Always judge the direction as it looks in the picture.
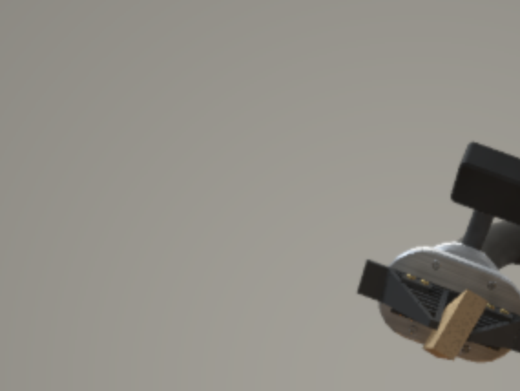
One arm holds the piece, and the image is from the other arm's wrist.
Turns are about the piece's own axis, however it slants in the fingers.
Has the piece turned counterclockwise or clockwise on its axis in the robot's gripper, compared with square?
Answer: Clockwise
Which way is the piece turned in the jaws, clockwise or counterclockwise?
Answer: Clockwise
